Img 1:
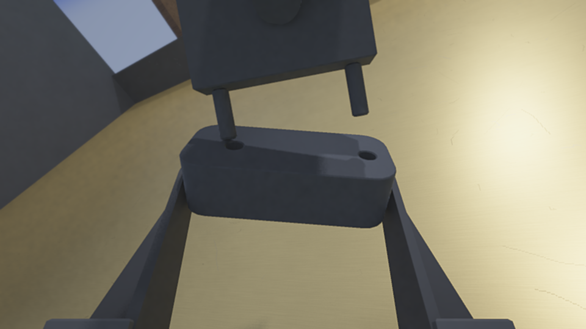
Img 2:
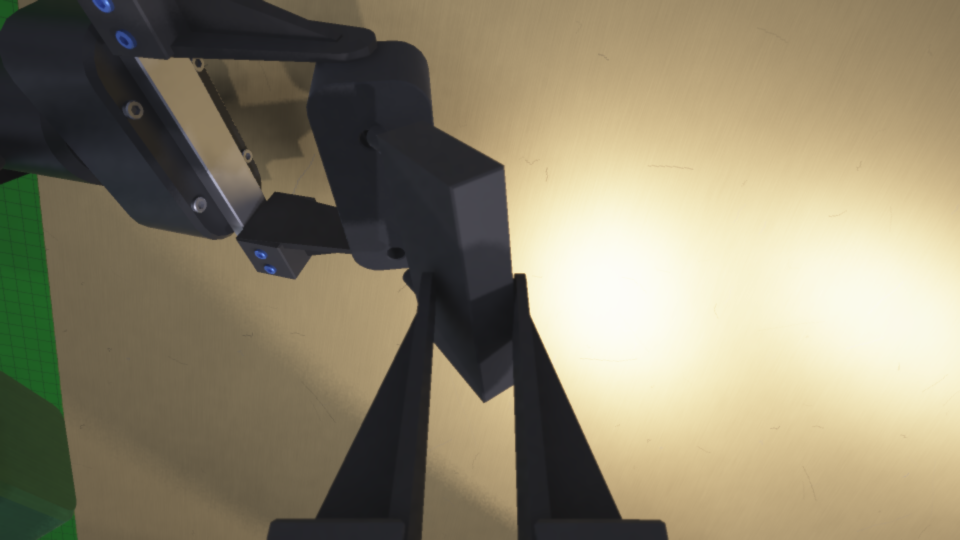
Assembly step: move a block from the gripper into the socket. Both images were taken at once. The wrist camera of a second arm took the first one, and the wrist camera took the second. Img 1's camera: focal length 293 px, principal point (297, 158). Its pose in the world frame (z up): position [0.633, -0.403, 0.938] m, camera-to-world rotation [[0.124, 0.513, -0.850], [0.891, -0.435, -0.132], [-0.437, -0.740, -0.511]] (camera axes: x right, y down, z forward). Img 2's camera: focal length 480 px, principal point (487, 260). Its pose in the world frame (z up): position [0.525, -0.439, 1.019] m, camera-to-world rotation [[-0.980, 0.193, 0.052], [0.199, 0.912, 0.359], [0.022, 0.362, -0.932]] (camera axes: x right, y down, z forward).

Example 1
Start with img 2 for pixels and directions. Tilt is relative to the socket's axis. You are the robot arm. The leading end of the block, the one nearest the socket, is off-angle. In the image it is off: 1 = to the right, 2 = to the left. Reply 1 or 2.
2

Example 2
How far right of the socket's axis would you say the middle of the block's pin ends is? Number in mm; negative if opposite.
2.5

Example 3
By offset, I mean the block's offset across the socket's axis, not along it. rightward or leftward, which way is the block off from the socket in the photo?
rightward

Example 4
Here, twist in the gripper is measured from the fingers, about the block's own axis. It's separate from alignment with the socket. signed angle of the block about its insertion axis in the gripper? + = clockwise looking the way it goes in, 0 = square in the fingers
-8°

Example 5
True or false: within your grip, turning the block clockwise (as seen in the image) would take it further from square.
False

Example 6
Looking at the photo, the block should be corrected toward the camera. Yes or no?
No

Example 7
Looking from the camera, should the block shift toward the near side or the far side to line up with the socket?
Far side

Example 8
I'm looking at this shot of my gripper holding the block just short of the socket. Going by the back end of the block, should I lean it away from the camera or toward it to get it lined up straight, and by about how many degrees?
Away from the camera, 20°

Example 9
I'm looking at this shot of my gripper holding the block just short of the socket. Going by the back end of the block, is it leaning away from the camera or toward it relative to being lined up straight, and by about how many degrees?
Toward the camera, 20°

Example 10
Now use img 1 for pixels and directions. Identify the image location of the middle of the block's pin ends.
(293, 127)

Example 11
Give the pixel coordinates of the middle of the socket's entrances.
(300, 150)

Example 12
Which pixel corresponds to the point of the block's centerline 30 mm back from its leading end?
(276, 29)

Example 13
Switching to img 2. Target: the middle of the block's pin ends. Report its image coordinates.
(394, 212)

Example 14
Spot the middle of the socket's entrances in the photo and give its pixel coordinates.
(385, 204)

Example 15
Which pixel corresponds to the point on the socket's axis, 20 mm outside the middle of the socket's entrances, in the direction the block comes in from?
(383, 261)

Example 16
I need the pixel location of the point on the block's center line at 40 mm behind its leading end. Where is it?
(479, 290)

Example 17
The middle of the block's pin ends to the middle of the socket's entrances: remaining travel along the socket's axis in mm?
6.0 mm

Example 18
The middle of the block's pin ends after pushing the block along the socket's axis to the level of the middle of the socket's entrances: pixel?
(395, 196)

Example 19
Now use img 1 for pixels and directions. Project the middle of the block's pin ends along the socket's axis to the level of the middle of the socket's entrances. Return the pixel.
(292, 145)

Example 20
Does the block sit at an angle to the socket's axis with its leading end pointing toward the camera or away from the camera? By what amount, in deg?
toward, 28°
